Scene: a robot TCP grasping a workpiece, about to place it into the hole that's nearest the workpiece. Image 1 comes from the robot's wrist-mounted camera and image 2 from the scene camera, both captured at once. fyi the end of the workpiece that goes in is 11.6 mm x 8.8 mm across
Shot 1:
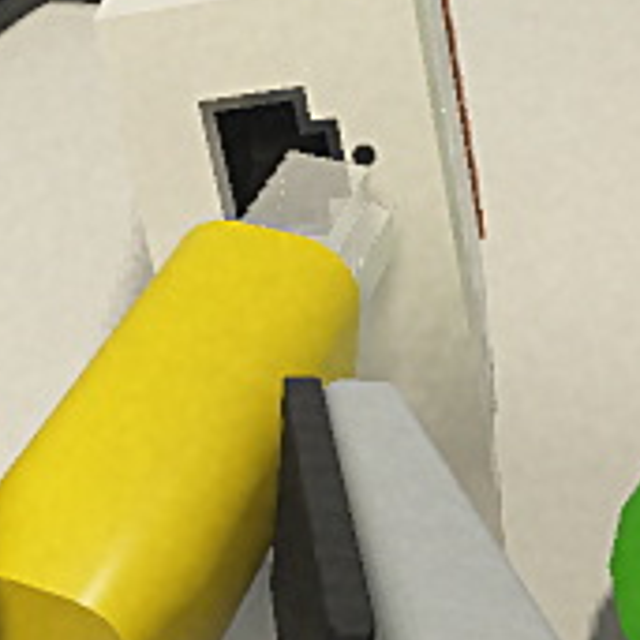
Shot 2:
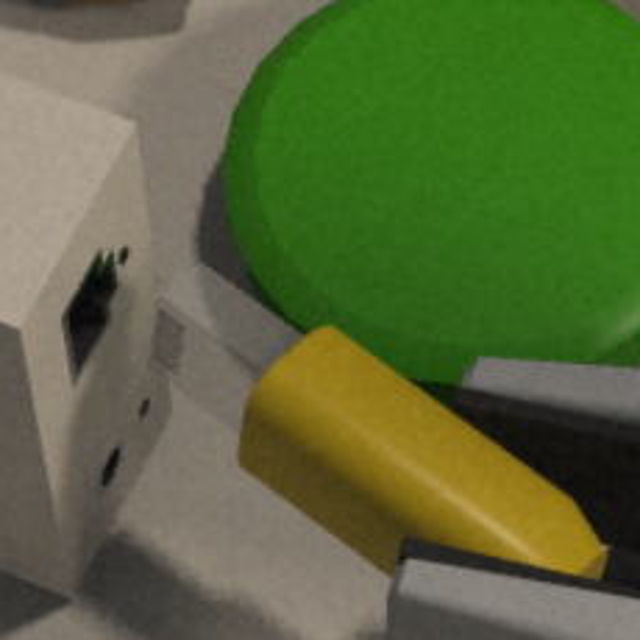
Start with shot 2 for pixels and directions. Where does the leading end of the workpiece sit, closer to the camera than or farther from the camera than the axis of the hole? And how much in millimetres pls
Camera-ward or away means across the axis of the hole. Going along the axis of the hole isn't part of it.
farther, 4.2 mm
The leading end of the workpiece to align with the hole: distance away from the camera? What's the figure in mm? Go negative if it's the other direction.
-4.2
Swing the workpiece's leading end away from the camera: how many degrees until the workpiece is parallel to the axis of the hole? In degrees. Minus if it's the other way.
-7
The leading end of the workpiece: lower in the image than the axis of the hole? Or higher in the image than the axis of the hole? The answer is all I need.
higher
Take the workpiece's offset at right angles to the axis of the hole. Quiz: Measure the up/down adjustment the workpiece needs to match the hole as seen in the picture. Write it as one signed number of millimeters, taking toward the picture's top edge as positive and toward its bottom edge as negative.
-3.7 mm
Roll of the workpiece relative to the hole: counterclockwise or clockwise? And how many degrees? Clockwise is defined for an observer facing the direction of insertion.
clockwise, 14 deg
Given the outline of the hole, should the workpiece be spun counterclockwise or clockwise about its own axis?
counterclockwise
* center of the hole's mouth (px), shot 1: (266,167)
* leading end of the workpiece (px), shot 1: (326,218)
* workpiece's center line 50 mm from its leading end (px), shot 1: (69,629)
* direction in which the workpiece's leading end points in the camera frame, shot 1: [0.46, -0.43, 0.77]
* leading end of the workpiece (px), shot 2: (172,313)
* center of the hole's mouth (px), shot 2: (86,318)
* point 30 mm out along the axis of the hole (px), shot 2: (351,419)
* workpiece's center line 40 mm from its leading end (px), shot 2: (470,531)
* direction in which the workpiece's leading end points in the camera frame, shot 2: [-0.78, -0.58, 0.24]
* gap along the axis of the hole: 7.2 mm
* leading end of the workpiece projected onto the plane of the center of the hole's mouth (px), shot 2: (109,290)
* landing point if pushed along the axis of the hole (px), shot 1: (329,180)
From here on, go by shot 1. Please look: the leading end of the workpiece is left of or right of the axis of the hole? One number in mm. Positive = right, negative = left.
5.5
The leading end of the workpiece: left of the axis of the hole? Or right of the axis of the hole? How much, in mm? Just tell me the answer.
right, 5.5 mm
